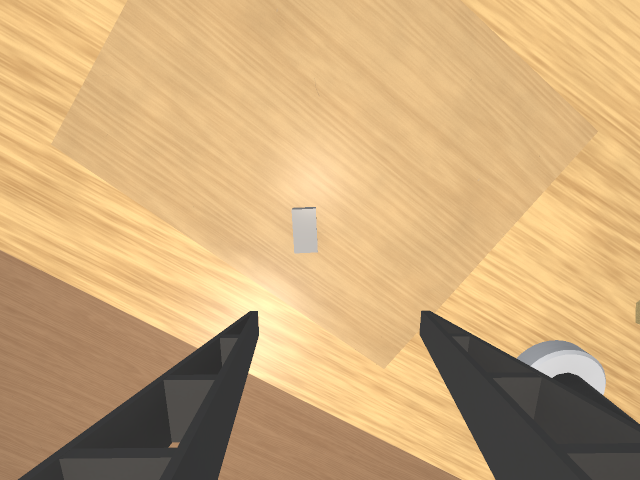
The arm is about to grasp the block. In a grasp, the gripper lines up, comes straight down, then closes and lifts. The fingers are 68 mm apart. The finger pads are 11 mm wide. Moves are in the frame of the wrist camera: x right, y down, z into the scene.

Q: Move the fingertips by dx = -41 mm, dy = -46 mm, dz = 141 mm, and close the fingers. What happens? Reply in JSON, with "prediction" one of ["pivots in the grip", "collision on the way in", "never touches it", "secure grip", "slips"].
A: {"prediction": "never touches it"}

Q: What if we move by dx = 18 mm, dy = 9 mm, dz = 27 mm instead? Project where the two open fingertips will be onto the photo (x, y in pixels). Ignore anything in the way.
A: [304, 326] and [437, 326]

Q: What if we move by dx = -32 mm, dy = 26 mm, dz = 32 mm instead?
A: [208, 357] and [338, 356]

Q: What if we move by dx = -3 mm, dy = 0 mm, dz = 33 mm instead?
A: [266, 306] and [395, 305]

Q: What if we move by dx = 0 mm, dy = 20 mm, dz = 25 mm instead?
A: [268, 350] and [403, 349]

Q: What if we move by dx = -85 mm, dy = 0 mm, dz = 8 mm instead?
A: [70, 317] and [223, 316]

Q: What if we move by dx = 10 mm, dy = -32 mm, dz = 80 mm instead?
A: [297, 244] and [397, 244]

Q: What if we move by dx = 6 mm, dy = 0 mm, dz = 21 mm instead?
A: [280, 311] and [419, 310]
